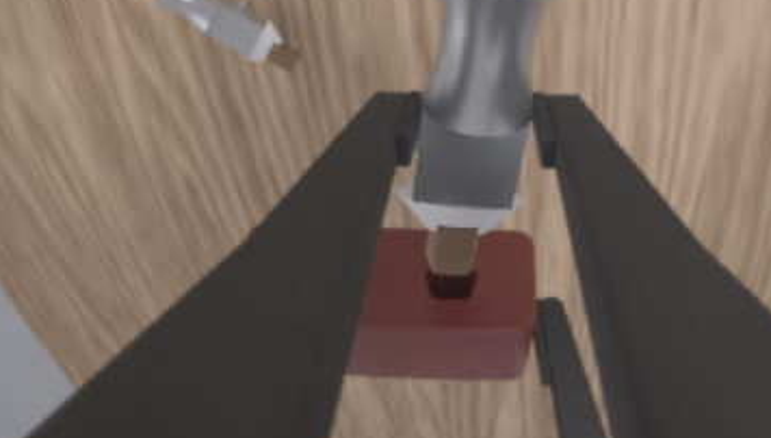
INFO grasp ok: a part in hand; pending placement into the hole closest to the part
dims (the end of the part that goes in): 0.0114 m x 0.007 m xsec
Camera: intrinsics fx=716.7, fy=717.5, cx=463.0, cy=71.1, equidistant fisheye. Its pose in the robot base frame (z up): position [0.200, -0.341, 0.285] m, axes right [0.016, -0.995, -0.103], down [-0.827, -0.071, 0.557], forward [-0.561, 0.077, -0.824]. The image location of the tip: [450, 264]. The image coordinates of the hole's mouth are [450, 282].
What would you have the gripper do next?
Swing the part's back end 8.0° to the left and 12.9° toward the viewer, pivoting on its tip. Move the part 2 mm away from the viewer. Then slide it straight in.
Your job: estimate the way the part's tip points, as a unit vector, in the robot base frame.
[-0.99, 0.11, 0.05]
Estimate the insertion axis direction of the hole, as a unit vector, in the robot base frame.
[-0.98, 0.00, -0.19]
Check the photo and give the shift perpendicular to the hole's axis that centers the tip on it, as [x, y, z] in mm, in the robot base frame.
[0.3, 0.3, -1.5]
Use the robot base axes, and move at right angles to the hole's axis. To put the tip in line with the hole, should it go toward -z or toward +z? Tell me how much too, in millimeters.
-z, 1 mm
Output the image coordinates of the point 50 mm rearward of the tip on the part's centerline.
[480, 82]
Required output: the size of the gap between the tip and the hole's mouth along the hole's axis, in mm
12 mm
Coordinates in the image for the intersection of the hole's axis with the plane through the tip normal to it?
[449, 258]
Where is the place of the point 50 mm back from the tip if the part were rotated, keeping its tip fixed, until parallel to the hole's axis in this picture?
[444, 122]
